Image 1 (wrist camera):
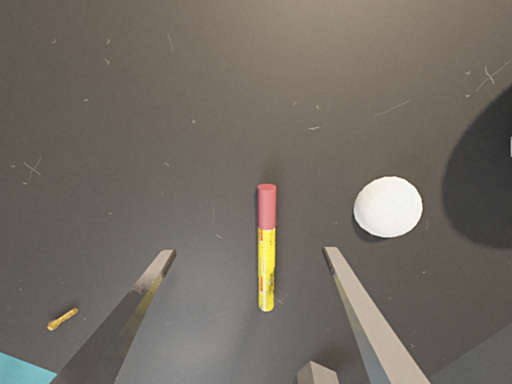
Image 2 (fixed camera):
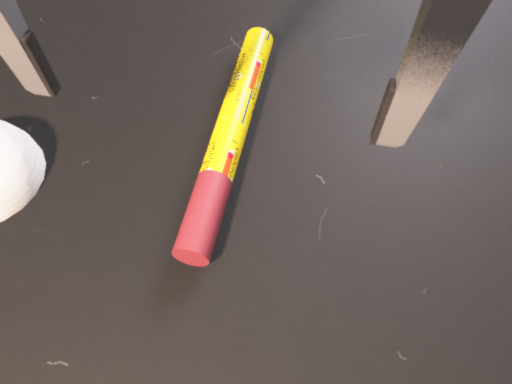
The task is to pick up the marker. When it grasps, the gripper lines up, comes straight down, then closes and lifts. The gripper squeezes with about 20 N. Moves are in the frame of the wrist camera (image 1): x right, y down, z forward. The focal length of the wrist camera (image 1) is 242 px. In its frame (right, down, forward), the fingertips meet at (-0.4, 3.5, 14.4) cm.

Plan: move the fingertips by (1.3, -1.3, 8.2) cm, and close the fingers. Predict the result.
It's held firmly, and lifts cleanly.

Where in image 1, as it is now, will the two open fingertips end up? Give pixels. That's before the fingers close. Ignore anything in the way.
(219, 216) and (312, 214)
